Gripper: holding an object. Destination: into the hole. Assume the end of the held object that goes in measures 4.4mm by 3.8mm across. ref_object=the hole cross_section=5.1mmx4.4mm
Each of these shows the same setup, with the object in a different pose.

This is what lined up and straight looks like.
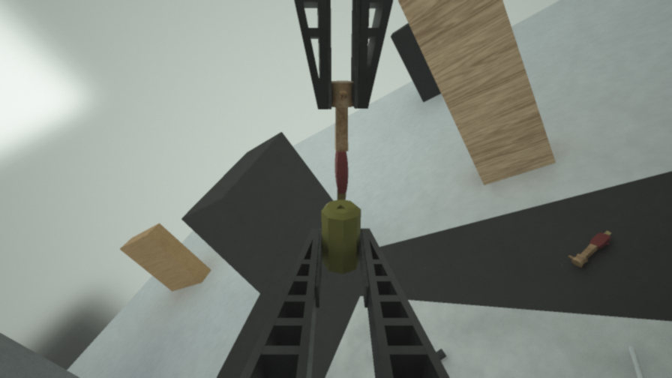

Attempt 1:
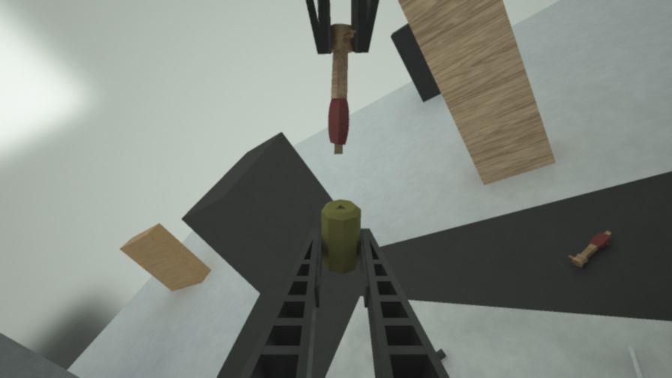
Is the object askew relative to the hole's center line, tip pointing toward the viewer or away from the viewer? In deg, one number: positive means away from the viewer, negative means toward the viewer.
-9
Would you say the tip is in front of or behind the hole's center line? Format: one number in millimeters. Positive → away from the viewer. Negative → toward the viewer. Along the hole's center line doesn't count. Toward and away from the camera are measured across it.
4.9
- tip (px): (337, 153)

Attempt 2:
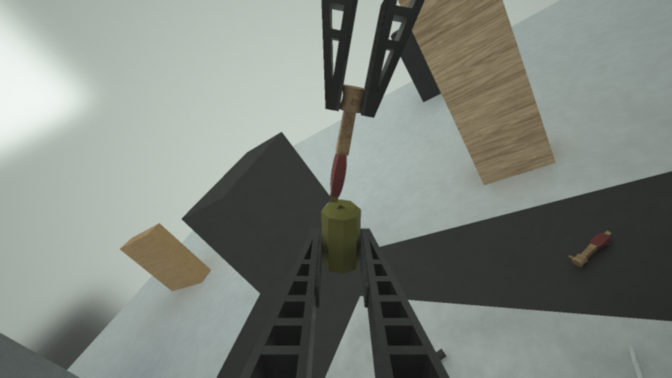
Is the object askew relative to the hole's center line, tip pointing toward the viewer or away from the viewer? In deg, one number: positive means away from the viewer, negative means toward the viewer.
-1
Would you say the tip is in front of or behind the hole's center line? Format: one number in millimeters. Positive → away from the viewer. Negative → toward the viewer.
-0.3
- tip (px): (332, 201)

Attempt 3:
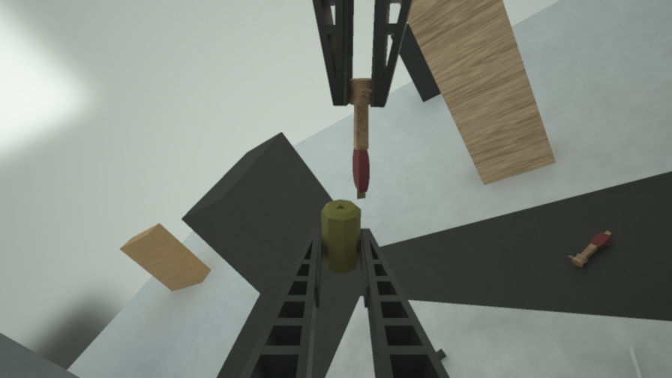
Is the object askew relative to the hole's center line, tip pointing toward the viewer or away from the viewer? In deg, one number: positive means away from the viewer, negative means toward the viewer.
0
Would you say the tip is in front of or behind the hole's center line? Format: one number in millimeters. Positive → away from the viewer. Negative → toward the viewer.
-0.6
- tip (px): (360, 197)

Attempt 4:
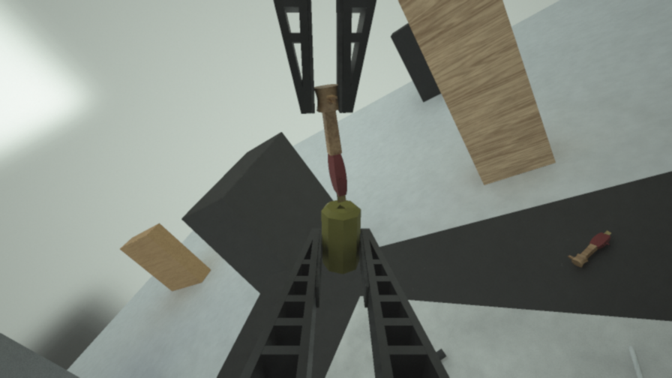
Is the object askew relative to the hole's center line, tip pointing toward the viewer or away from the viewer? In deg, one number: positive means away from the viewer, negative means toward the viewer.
1
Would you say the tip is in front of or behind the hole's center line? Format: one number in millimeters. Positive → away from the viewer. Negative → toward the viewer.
-0.1
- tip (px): (341, 201)

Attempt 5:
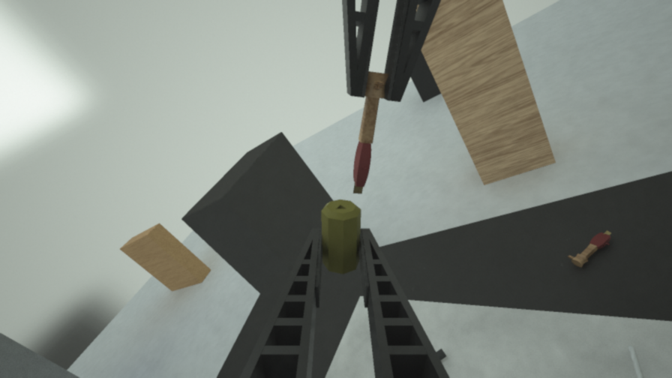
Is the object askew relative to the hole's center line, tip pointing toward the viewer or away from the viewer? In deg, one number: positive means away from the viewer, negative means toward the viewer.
-2
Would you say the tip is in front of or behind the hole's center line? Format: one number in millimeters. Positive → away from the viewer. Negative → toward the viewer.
-1.3
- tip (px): (357, 192)

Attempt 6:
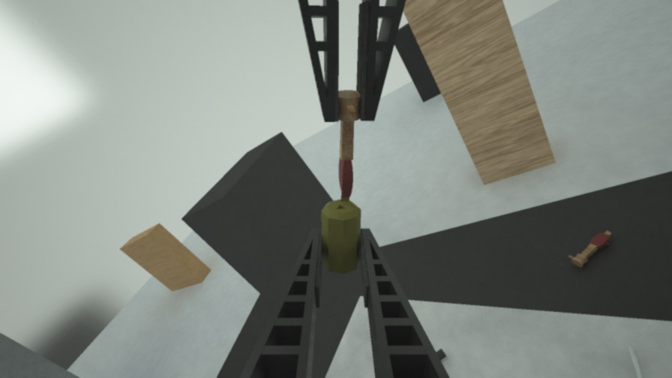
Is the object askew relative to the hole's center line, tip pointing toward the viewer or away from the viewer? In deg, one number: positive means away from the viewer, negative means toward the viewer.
10
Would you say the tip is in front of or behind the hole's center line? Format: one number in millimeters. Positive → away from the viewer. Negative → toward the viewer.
5.6
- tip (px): (344, 199)

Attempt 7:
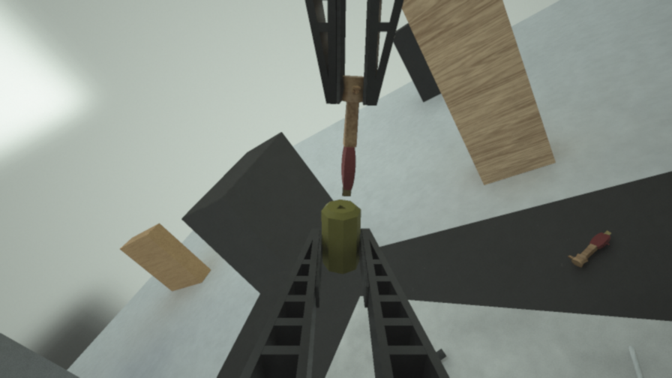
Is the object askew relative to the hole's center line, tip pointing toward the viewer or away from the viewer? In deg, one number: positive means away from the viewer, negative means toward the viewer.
0
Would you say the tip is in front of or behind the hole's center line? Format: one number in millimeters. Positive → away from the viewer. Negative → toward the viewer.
-0.4
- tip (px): (346, 195)
